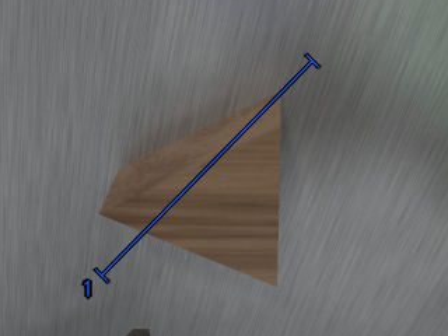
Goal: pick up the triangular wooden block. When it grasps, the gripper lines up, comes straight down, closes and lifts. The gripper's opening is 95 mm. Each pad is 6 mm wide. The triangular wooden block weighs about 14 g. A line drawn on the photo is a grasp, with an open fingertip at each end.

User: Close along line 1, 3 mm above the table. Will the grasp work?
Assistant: Yes
